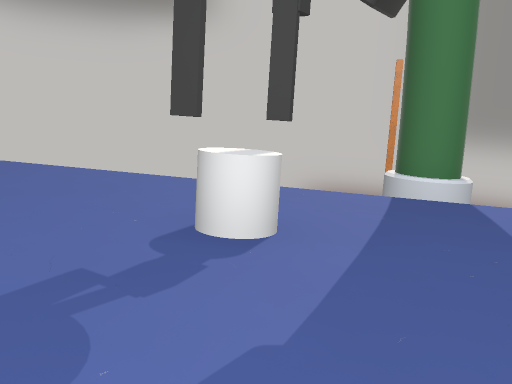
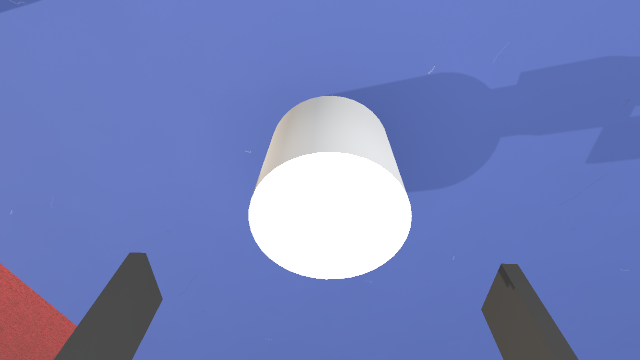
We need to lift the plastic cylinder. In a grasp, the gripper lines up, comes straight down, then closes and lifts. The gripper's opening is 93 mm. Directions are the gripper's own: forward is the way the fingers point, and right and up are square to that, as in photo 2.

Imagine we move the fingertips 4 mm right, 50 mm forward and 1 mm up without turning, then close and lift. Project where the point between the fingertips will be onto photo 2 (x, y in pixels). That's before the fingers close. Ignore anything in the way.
(333, 183)

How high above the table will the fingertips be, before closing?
19 mm

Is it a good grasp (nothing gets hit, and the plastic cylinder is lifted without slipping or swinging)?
Yes.

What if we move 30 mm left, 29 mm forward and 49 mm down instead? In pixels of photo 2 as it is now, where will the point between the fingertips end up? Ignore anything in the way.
(251, 302)

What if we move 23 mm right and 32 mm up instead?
(424, 188)

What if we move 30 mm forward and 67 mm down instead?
(320, 328)
